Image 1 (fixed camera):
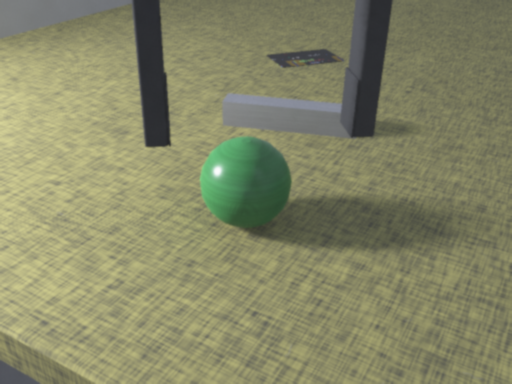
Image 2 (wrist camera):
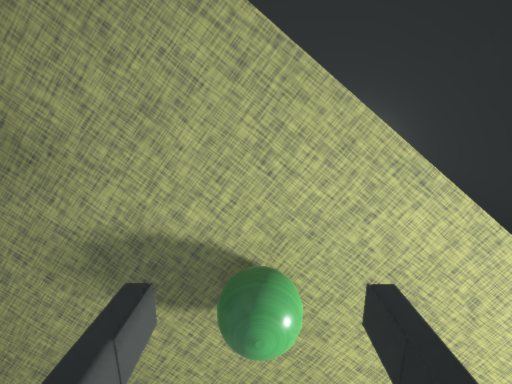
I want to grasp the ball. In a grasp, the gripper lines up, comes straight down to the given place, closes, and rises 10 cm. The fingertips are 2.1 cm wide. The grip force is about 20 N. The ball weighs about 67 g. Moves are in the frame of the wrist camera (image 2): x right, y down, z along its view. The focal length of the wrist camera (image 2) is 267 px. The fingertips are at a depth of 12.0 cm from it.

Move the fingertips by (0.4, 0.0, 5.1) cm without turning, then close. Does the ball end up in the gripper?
No

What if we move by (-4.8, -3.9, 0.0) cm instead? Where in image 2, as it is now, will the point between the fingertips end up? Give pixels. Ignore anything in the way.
(152, 216)

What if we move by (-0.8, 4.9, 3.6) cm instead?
(244, 361)
